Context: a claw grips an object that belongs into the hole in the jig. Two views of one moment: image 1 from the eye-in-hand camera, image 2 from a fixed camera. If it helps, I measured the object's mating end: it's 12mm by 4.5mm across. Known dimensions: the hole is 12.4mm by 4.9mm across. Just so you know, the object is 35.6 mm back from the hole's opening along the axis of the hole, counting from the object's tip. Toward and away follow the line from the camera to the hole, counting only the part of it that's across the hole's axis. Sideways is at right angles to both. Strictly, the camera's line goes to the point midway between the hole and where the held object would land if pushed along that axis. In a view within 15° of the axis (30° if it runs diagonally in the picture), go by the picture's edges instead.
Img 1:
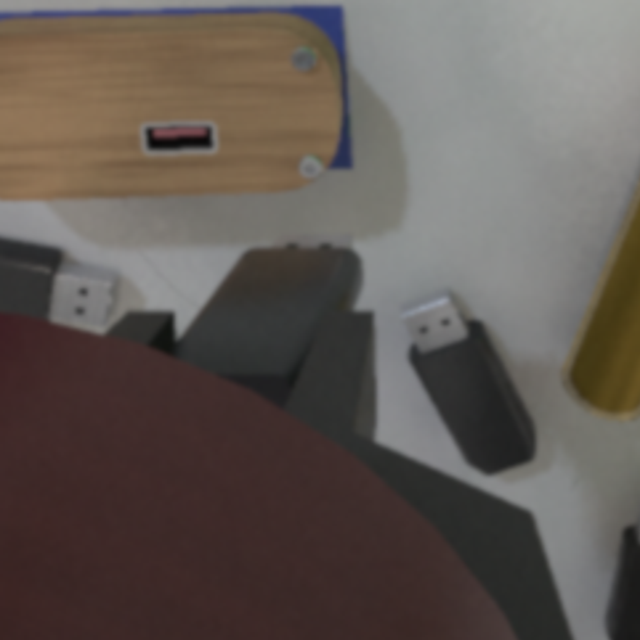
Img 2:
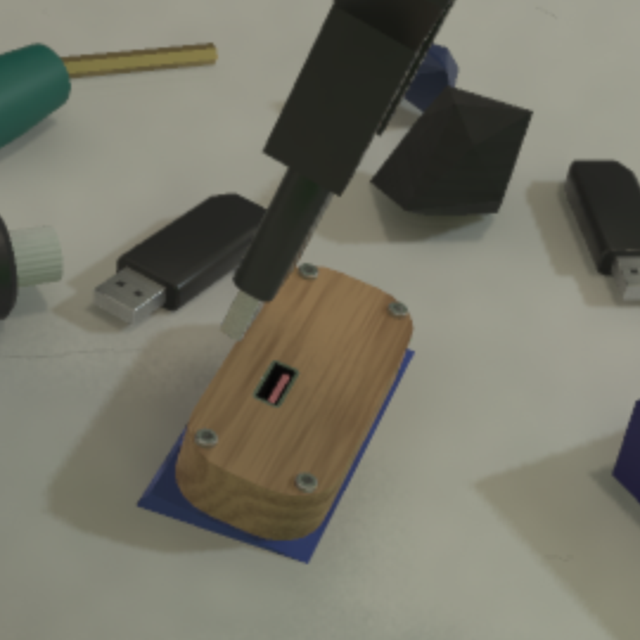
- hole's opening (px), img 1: (179, 138)
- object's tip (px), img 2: (239, 320)
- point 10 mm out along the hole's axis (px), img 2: (287, 349)
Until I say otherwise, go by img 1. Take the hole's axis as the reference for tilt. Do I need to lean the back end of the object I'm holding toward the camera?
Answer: No.
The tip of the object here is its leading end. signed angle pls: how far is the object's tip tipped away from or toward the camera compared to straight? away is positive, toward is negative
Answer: +5°
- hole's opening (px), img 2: (276, 383)
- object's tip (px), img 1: (316, 246)
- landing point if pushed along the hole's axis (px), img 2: (199, 453)
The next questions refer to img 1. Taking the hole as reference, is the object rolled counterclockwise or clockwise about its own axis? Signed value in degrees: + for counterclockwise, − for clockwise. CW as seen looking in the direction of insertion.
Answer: 0
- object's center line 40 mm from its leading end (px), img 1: (258, 350)
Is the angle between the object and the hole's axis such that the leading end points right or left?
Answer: right
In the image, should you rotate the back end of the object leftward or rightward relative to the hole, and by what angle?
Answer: Rightward, 8°
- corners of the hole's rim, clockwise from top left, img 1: (144, 126), (211, 124), (213, 148), (147, 151)
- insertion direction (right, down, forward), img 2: [-0.23, 0.68, 0.69]
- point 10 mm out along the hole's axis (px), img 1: (168, 157)
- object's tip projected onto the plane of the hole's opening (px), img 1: (332, 163)
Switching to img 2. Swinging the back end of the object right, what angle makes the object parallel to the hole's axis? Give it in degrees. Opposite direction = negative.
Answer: -9
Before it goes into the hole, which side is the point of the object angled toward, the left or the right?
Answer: It's angled toward the left.
